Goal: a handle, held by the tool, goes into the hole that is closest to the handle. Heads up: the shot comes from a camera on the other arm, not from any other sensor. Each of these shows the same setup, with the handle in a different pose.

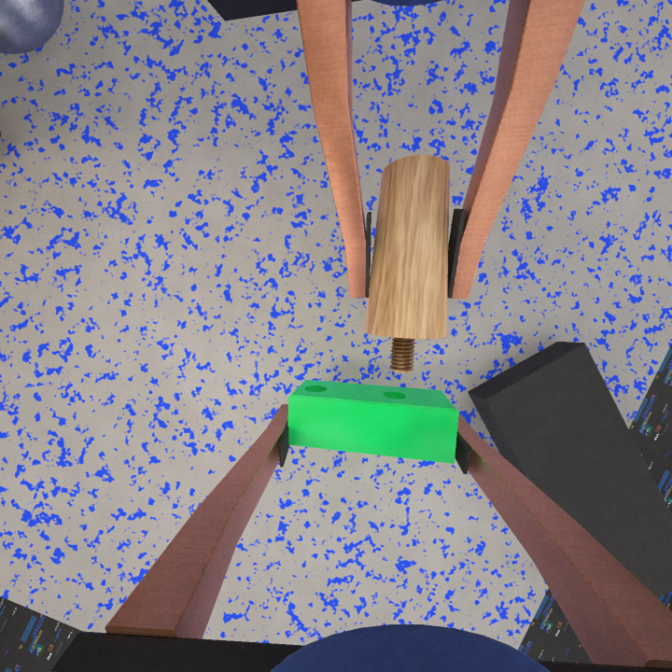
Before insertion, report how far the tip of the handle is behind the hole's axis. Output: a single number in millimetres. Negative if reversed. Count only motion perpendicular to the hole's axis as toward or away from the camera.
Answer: -8
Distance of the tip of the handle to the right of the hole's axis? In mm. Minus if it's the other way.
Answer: +2
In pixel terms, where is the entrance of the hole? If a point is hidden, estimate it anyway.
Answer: [394, 395]
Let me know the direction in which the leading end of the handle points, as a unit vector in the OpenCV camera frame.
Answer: [-0.04, 0.99, 0.12]

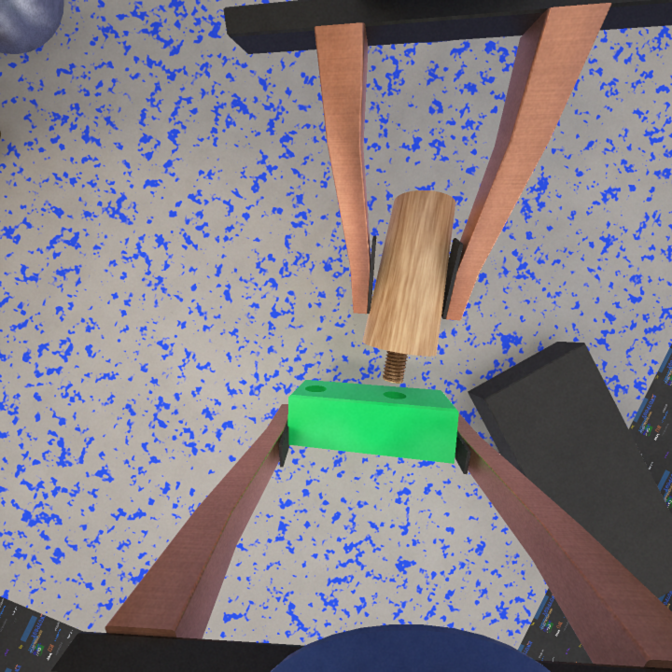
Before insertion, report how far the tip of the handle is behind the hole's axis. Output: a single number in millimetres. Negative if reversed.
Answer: 0
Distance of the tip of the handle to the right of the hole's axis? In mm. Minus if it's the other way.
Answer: -1
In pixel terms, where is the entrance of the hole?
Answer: [394, 395]
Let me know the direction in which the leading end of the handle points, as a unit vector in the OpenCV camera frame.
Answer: [-0.15, 0.98, 0.12]

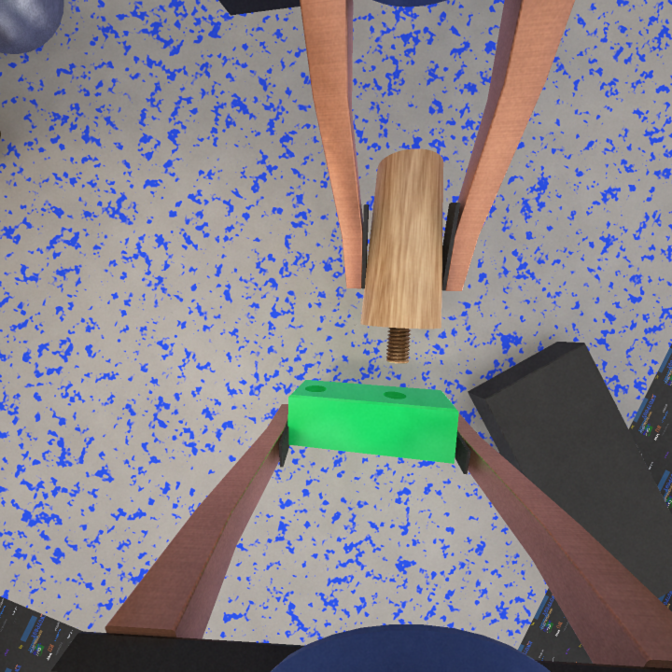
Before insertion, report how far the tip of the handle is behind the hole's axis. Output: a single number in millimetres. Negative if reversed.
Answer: -7
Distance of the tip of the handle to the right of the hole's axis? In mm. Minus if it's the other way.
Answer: 0
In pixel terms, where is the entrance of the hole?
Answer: [394, 395]
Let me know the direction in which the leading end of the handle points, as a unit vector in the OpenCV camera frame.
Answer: [-0.04, 0.99, 0.11]

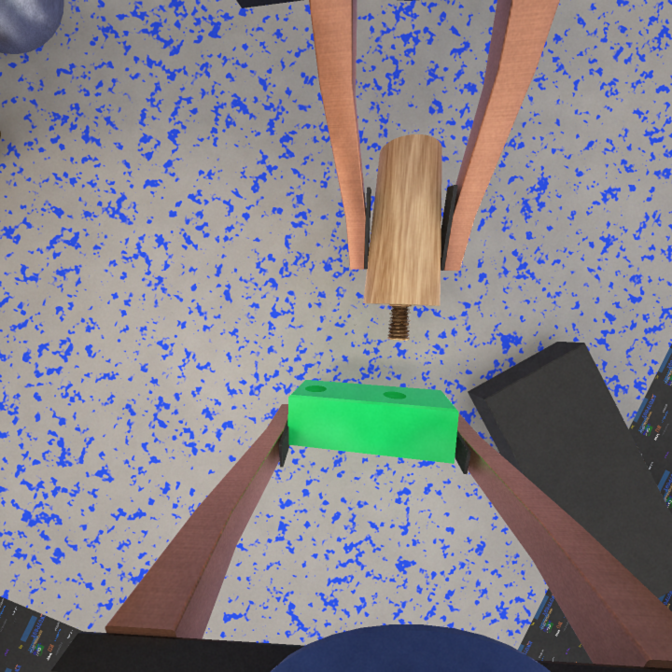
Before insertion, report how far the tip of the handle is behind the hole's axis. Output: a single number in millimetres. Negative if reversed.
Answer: 0
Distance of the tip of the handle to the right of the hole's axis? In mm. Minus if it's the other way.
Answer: 0
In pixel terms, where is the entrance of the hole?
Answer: [394, 395]
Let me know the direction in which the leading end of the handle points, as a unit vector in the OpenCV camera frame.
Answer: [-0.04, 0.99, 0.11]
